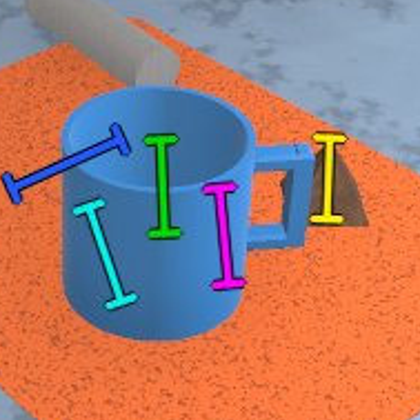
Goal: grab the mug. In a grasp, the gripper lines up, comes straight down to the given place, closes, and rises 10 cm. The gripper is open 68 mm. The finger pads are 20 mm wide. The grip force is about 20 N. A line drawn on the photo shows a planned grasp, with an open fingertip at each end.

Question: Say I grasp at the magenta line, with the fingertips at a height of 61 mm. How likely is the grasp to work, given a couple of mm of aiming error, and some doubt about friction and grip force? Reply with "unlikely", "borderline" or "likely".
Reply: likely
